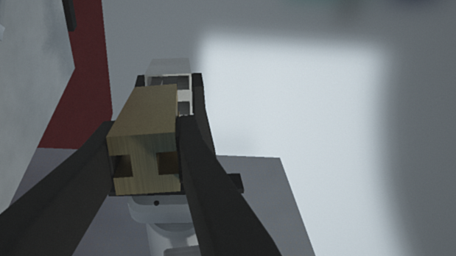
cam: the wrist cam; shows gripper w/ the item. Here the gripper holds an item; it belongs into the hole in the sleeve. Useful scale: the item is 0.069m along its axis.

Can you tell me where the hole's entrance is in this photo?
(168, 96)
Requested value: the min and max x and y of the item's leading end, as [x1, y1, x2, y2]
[135, 84, 179, 125]
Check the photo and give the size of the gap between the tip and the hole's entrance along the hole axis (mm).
14.6 mm
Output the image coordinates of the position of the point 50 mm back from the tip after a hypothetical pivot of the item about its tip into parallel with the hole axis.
(149, 142)
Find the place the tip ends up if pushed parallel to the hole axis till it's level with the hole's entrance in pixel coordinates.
(159, 98)
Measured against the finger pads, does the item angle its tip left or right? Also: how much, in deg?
0°
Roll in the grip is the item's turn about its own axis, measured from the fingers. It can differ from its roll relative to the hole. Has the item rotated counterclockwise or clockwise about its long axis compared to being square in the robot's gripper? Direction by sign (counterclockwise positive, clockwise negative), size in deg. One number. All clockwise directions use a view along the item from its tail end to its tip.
0
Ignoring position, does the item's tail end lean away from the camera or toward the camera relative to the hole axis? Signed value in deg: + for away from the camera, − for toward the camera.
0
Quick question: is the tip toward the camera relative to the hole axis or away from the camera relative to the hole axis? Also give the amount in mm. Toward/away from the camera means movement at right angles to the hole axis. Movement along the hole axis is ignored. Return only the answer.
Away, 2.6 mm
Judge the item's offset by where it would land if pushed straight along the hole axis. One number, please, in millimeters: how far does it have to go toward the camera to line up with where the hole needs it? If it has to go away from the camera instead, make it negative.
+2.6 mm
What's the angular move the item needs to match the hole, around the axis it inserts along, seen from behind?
3 degrees clockwise
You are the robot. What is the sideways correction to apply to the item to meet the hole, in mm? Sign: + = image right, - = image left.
+6.2 mm
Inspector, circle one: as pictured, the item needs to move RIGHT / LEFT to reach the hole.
Right
